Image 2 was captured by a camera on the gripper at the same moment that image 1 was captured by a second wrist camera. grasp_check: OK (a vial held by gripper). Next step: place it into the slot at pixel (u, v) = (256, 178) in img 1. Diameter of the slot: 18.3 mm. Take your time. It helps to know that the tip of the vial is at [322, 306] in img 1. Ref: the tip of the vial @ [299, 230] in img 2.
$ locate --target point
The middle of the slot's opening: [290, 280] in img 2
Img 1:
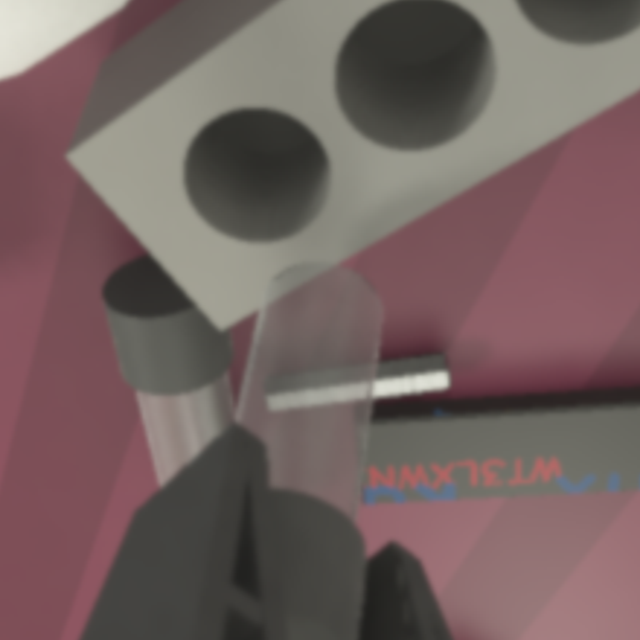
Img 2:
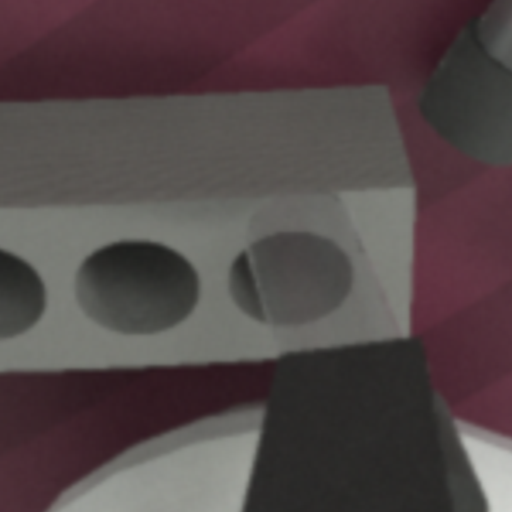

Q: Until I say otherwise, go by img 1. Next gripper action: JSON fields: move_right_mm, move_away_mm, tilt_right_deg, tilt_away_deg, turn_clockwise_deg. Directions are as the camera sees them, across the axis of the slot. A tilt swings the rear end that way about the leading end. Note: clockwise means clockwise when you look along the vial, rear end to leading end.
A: {"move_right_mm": -9.7, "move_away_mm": -12.3, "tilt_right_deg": 4, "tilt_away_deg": -5, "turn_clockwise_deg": 0}
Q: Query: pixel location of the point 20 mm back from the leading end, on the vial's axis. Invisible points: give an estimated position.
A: [303, 417]
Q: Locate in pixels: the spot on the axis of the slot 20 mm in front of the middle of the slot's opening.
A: [243, 268]
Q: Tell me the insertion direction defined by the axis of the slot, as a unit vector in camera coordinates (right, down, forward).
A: [0.09, -0.70, 0.70]
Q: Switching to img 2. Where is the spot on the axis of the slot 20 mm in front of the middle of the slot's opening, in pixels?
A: [305, 375]
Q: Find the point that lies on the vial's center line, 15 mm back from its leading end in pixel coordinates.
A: [323, 301]
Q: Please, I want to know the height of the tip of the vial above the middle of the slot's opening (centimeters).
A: 0.79
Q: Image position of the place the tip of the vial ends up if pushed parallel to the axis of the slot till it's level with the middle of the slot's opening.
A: [293, 194]
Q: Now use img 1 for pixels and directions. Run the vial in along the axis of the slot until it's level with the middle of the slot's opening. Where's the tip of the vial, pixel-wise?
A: [324, 271]
